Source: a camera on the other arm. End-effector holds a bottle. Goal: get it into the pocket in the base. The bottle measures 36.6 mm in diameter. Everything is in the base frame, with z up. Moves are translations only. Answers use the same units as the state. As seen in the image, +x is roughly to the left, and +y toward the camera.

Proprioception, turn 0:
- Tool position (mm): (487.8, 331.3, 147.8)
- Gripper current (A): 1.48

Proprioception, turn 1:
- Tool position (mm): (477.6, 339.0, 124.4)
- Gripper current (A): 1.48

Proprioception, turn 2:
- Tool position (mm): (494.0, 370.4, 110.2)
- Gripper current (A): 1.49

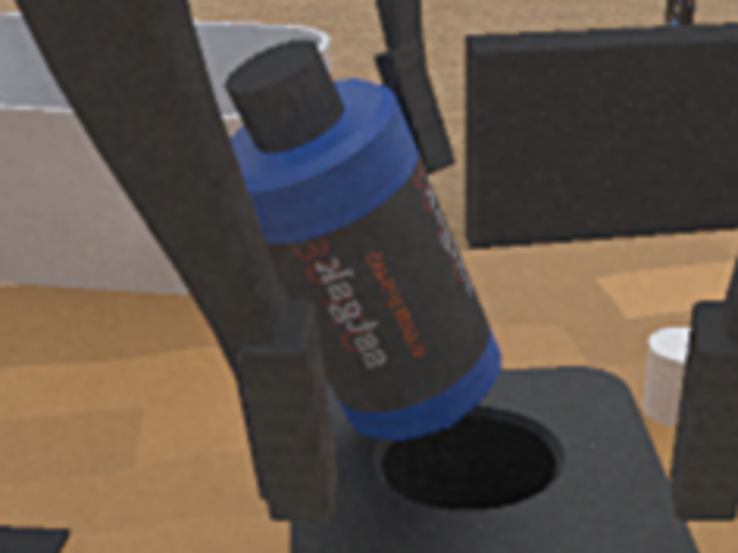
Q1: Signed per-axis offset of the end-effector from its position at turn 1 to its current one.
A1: (16.4, 31.4, -14.2)
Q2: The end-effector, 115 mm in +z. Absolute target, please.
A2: (494.0, 370.4, 225.2)
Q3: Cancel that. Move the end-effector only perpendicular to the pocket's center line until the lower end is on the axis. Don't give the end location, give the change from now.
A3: (-7.8, 14.6, 0.0)
